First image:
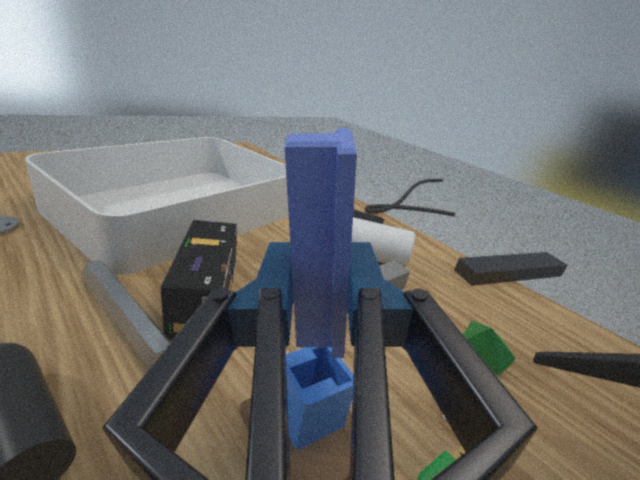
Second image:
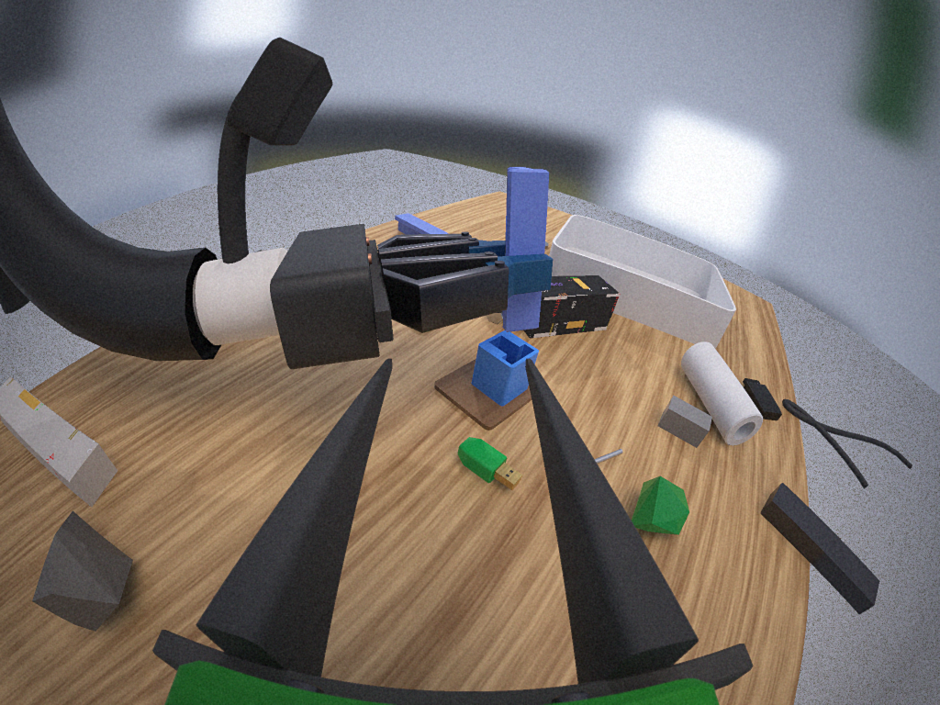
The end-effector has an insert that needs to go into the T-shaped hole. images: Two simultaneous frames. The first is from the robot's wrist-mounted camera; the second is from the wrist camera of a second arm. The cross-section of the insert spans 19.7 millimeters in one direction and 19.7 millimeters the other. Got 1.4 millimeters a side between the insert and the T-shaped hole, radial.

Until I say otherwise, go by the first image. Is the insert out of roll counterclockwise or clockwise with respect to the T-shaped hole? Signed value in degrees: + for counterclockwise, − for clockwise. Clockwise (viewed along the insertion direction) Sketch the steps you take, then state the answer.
Across its lower end, its midline runs from x=299, y=340 to x=340, y=340
Matched to the T-shaped hole, that would run from x=302, y=348 to x=336, y=332
So it's rolled about 31° clockwise
So: -31
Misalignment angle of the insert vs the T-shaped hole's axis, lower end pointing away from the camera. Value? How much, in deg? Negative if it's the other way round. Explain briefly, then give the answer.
If it were straight, the insert would be seen about 46° from end-on
It's seen about 40° from end-on
Its upper end leans 46 - 40 = 6° toward the camera, so its lower end points away from the camera
So: 6
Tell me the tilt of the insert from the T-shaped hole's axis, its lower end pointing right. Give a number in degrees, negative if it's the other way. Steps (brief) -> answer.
Lower end at x=319, y=340
50 mm back along its center line: x=319, y=245
If it were straight, that would be at x=341, y=239
The difference has a component of 18.9 px left
At about 2.82 px/mm, that's 18.9 / 2.82 = 6.7 mm
Its upper end leans asin(6.7 / 50) = 8° that way, so its lower end points right
So: 8
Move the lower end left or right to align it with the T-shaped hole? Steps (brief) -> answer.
Lower end at x=319, y=340, T-shaped hole at x=317, y=369
Gap along the axis ≈ 16.4 mm
Pushed straight in, it lands at x=314, y=366
Its miss has a component of 3.7 px left
Scale that way ≈ 2.23 px/mm
Offset = 3.7 / 2.23 = 1.7 mm
So: Right
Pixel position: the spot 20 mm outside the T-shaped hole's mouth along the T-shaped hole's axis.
x=324, y=336
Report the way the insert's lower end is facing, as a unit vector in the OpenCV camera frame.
[0.00, 0.83, 0.57]
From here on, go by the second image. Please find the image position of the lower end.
x=515, y=323
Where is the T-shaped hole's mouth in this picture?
x=509, y=347
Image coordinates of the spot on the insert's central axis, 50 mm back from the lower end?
x=520, y=239
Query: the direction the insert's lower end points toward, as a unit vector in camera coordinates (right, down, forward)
[0.00, 0.86, 0.51]
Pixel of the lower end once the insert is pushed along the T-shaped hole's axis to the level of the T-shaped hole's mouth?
x=510, y=346
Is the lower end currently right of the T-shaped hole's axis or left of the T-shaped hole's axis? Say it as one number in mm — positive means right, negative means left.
0.5
